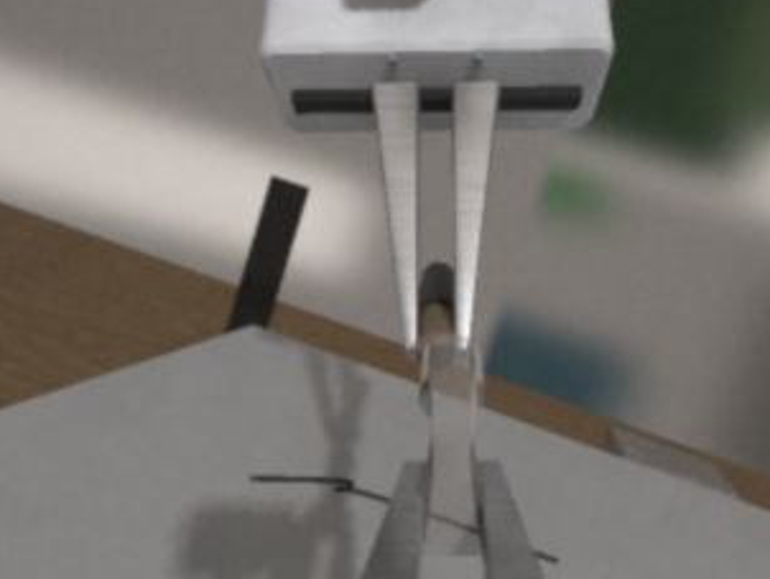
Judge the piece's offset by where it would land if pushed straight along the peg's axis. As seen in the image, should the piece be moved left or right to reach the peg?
Left
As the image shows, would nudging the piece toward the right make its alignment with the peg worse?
Yes
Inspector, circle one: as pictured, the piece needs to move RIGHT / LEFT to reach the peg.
Left
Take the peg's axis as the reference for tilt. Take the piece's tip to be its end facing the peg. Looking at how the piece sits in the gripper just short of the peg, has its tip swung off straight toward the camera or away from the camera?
Its tip has swung 10° toward the camera.
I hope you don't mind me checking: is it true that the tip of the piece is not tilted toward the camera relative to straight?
No
